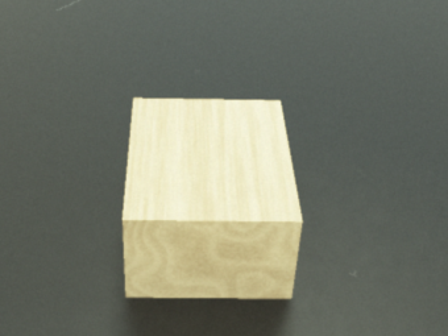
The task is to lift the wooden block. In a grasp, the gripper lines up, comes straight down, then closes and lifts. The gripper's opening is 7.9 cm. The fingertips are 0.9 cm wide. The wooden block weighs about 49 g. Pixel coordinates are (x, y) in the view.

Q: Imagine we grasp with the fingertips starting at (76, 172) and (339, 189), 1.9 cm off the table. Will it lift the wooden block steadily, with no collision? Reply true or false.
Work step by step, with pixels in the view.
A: Way in: clear.
The fingers overlap it by 1.0 cm from their tips.
Width at the pads: 4.7 cm
Once gripped, the pads press on it about 5° from head-on.
Weight: about 49 g
Center of mass: (207, 192), 0.0 cm horizontally from the middle of where it's gripped
The pads can hold that.
Answer: true
